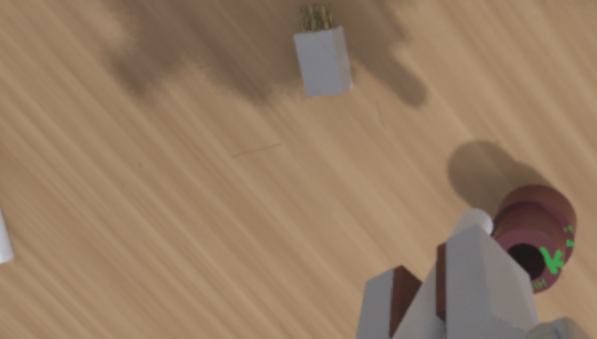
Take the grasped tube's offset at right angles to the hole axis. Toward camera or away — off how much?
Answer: 11.6 mm toward the camera.

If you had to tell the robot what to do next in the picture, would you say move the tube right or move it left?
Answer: I'd say move it right.

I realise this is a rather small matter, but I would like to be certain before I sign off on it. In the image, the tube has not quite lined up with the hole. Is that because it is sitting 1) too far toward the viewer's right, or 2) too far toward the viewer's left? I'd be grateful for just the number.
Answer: 2

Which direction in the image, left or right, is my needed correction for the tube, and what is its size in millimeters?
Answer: Right, 15.1 mm
